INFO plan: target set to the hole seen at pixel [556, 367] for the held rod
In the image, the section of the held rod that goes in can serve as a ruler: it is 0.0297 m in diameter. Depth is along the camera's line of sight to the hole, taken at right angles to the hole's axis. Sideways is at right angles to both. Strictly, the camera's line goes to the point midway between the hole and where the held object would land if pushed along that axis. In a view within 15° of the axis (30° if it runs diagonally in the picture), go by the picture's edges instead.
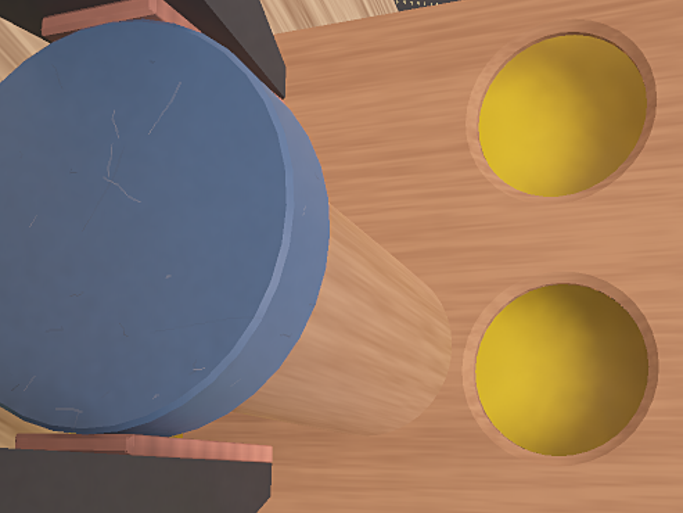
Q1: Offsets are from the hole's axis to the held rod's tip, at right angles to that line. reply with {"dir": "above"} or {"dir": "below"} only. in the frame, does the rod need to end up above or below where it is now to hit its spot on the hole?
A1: {"dir": "above"}
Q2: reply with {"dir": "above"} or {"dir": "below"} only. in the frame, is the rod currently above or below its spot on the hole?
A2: {"dir": "below"}
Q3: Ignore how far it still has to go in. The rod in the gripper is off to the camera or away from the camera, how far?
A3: Away from the camera, 22.7 mm.
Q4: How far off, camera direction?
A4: 22.7 mm too far from the camera.
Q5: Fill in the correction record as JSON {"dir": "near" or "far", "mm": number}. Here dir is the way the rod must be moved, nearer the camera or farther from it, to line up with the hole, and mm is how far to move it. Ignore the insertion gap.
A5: {"dir": "near", "mm": 22.7}
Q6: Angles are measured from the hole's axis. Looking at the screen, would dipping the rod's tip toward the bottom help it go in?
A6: No
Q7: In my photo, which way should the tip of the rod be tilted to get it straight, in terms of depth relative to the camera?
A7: Toward the camera
